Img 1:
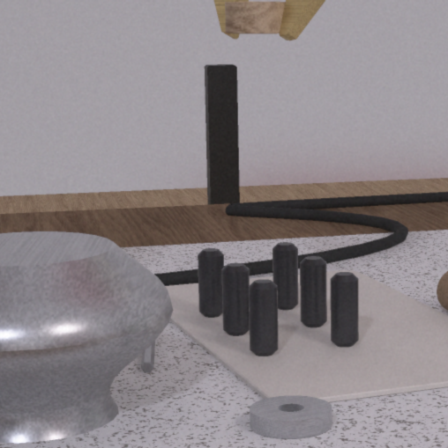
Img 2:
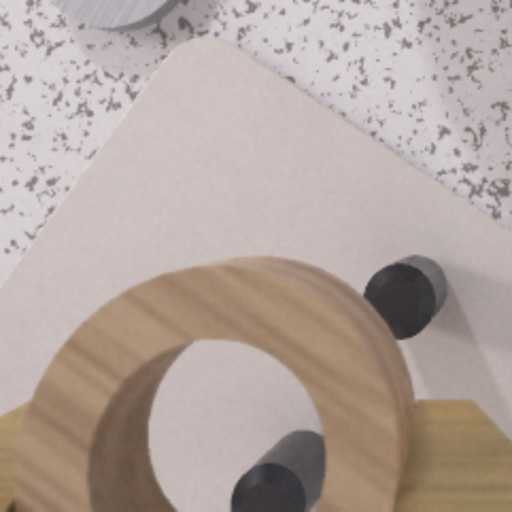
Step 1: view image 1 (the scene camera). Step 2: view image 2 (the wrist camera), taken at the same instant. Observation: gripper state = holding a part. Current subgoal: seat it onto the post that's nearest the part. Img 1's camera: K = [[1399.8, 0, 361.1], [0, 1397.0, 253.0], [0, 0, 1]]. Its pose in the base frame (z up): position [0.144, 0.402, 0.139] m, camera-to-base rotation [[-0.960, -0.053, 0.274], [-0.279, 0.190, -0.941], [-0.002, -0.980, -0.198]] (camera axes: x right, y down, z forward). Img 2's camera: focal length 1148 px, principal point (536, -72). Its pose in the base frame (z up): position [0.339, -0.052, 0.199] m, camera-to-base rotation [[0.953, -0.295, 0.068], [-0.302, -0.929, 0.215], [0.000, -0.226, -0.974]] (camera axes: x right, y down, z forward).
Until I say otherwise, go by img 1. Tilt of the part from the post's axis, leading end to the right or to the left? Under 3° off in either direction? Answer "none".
none
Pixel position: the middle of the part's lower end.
(257, 32)
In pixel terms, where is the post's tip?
(262, 281)
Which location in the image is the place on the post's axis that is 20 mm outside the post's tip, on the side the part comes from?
(261, 226)
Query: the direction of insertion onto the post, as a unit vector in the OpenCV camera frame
[0.00, 0.98, 0.20]
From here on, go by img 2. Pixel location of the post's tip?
(397, 302)
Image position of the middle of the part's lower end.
(251, 427)
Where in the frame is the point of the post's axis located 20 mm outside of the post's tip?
(378, 317)
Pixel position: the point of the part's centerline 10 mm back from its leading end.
(209, 462)
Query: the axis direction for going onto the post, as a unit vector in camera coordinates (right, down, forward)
[0.00, 0.23, 0.97]
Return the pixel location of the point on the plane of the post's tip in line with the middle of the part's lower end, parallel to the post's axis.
(402, 303)
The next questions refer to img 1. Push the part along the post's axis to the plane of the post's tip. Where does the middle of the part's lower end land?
(261, 280)
